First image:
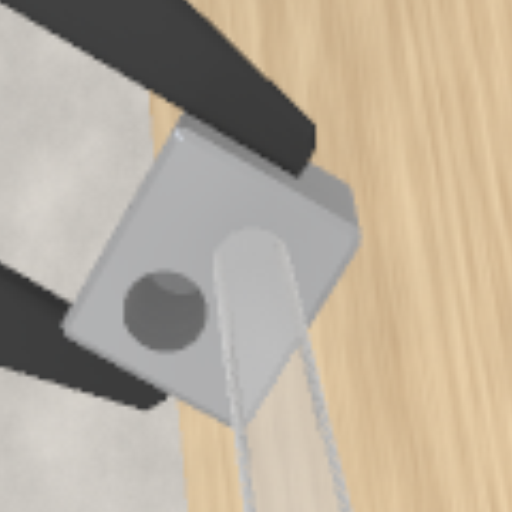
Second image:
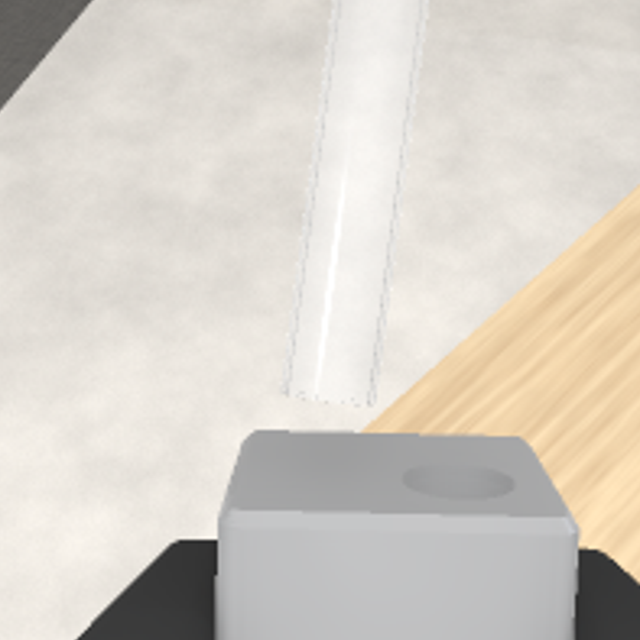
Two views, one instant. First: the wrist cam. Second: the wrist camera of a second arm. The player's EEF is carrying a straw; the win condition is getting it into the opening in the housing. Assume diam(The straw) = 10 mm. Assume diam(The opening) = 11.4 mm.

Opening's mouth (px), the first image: (165, 311)
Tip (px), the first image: (251, 263)
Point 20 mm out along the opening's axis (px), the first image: (150, 357)
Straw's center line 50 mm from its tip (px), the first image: (291, 477)
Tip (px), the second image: (327, 398)
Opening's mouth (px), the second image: (458, 480)
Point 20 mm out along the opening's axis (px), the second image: (467, 283)
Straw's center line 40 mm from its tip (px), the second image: (377, 23)
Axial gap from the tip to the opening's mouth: 6.6 mm
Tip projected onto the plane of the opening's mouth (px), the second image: (326, 459)
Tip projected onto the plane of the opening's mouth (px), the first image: (252, 251)
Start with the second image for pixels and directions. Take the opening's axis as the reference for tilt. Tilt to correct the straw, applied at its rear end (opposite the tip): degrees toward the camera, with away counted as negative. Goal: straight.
11°
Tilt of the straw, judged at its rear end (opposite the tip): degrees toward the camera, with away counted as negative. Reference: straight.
-11°
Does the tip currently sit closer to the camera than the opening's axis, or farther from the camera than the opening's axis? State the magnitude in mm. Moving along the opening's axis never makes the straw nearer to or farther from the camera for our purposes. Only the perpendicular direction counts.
Farther, 5.2 mm
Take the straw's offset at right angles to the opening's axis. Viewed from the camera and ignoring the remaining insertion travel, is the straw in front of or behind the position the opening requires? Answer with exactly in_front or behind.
behind
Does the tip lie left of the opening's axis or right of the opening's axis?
Left
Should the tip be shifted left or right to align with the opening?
Right
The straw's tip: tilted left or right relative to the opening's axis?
Left
